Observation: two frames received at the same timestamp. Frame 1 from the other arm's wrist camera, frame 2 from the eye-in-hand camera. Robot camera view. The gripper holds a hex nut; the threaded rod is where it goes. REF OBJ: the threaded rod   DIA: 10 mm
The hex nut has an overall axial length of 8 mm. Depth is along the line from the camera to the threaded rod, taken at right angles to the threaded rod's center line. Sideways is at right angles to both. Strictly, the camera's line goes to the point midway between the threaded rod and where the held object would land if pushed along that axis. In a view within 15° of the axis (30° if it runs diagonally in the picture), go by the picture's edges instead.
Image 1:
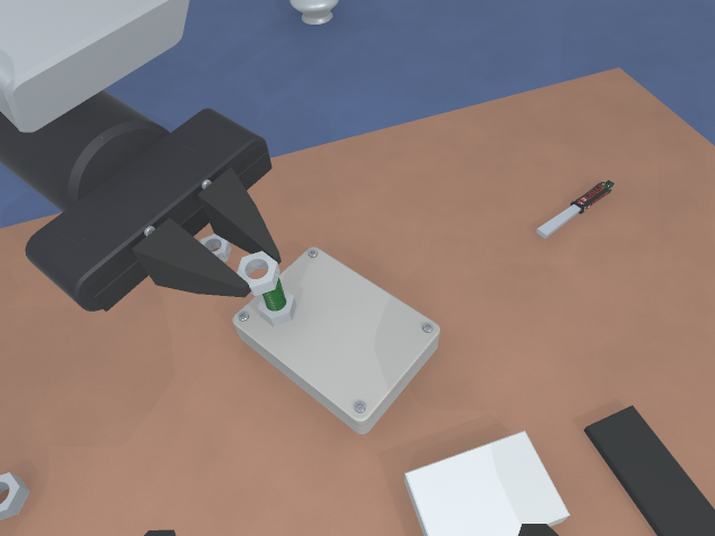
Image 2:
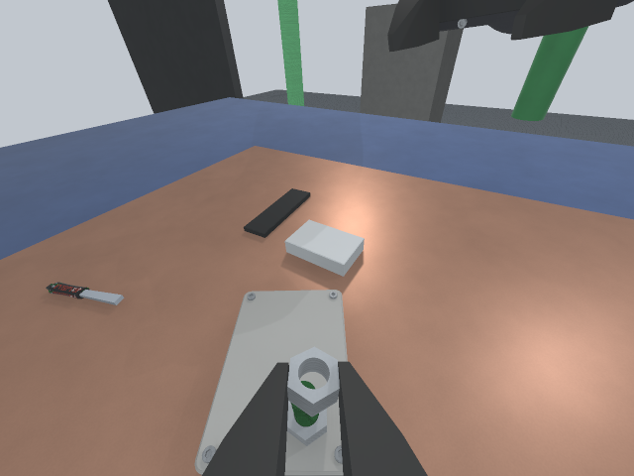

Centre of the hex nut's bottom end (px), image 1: (260, 278)
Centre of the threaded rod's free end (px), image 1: (269, 282)
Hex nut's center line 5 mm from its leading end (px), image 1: (258, 272)
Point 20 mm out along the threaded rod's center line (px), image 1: (260, 254)
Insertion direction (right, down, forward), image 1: [0.05, 0.61, 0.79]
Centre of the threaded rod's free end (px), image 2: (303, 394)
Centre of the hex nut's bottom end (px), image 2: (312, 386)
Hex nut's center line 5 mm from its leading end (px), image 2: (313, 378)
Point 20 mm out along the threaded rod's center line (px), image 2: (298, 369)
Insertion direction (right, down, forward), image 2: [0.04, 0.78, 0.62]
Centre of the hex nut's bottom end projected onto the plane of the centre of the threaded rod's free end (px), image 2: (313, 394)
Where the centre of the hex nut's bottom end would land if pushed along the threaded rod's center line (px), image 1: (263, 287)

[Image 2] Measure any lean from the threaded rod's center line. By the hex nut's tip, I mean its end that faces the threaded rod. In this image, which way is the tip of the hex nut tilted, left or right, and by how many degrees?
Left, 6.5 degrees

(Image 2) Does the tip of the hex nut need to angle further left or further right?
Further right

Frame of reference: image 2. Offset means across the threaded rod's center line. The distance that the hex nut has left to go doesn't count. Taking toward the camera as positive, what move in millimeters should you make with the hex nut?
-0.9 mm

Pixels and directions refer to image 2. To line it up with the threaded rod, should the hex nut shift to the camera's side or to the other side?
the other side
